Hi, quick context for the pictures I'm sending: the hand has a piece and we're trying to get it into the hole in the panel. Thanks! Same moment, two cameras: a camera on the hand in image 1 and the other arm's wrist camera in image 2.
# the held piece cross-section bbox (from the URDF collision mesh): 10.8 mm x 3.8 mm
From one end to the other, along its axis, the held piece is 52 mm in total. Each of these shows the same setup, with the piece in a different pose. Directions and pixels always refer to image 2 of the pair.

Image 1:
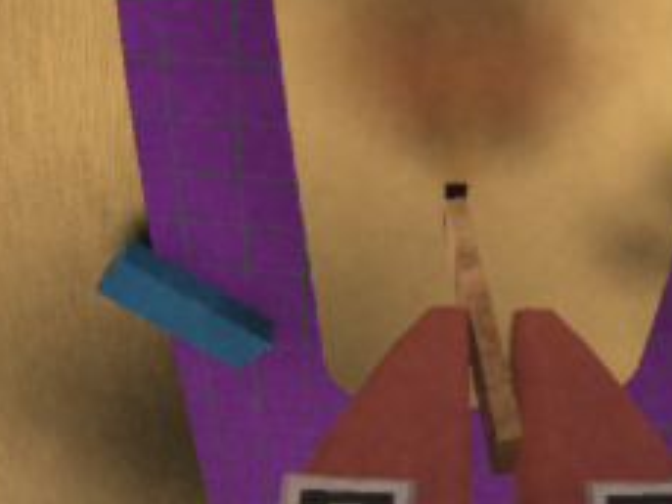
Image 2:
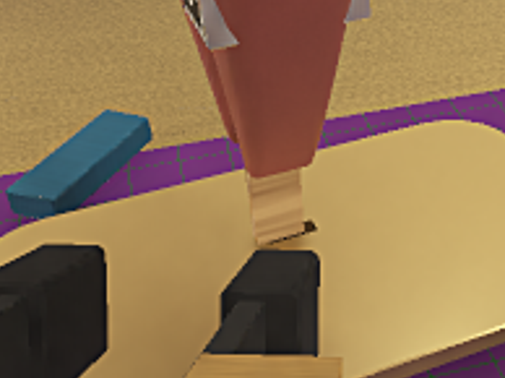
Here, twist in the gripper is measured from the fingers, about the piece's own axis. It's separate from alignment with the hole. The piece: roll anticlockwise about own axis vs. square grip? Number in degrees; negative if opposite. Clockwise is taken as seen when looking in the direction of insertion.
0
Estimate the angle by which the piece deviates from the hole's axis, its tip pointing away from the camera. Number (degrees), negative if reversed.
7
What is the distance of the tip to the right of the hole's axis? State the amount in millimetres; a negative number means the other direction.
-3
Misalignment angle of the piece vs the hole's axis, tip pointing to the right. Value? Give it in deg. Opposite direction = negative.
-2
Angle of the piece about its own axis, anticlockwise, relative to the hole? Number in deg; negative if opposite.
0
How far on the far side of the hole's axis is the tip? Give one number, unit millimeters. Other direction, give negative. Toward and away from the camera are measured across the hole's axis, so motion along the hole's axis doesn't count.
-1
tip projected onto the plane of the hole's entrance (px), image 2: (279, 234)
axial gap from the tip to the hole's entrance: 0 mm

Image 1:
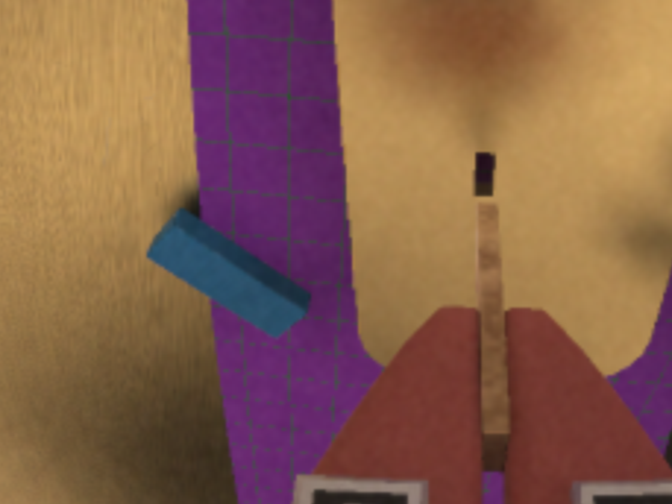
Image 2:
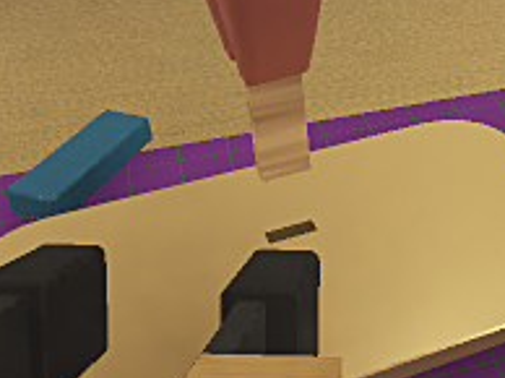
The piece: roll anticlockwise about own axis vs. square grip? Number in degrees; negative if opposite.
0
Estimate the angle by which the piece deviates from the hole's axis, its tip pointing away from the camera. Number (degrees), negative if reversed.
0
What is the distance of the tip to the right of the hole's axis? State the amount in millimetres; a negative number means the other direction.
0
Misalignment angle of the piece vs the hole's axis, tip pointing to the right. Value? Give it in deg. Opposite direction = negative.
0
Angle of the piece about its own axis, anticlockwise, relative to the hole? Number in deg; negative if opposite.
0
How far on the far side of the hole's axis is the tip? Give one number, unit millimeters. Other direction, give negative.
0
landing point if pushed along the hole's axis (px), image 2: (291, 231)
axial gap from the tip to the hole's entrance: 17 mm
